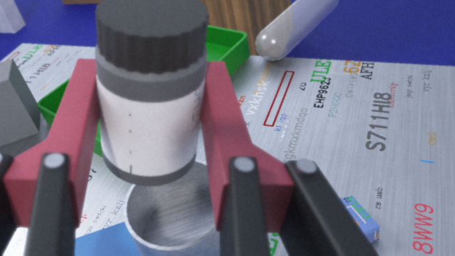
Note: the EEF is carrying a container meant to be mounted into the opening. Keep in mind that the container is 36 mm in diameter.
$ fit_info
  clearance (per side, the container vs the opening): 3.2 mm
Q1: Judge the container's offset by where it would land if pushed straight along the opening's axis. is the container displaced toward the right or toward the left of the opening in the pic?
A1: toward the left
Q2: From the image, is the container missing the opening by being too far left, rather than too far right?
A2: Yes
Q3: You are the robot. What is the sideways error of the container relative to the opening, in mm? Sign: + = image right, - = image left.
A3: -3 mm
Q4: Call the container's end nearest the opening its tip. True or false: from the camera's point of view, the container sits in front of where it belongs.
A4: False
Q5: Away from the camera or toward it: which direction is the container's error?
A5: Away from the camera.
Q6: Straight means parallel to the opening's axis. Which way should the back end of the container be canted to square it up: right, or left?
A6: It should be canted left.
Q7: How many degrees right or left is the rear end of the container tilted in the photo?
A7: 16° right.
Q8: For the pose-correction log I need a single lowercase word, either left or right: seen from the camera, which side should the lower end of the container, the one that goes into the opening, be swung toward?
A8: right
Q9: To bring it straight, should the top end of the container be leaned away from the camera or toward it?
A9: Lean it 5 degrees away from the camera.
